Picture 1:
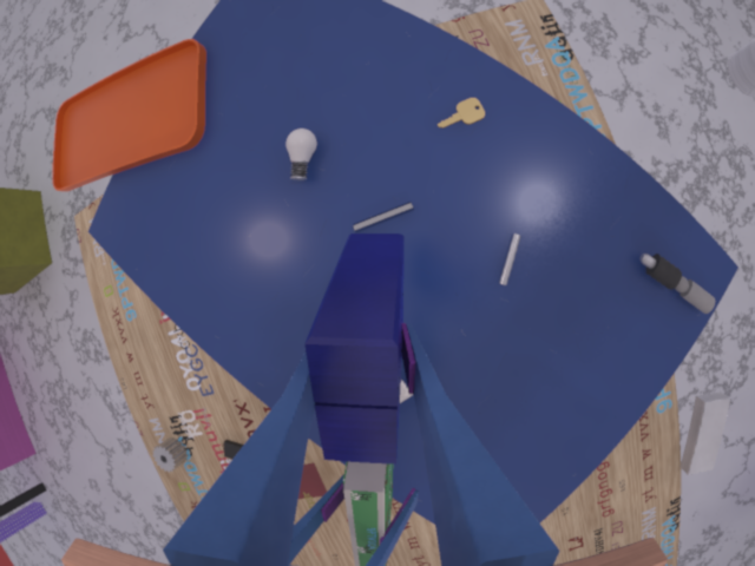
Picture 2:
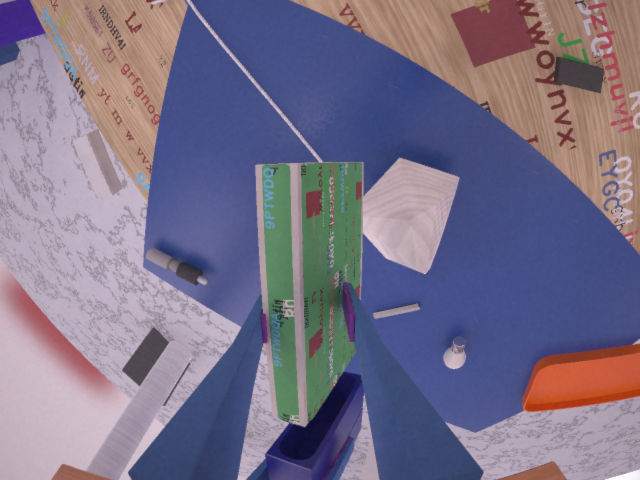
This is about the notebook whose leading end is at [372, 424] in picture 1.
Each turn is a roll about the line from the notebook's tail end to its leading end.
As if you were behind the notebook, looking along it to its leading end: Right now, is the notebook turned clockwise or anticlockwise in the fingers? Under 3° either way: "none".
Clockwise
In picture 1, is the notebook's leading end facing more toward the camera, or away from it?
Toward
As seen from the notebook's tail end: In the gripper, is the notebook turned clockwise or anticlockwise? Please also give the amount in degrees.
25° clockwise
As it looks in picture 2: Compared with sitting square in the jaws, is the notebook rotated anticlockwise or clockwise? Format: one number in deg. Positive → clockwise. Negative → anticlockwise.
25
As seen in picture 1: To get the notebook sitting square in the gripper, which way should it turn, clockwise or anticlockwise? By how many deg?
25° clockwise
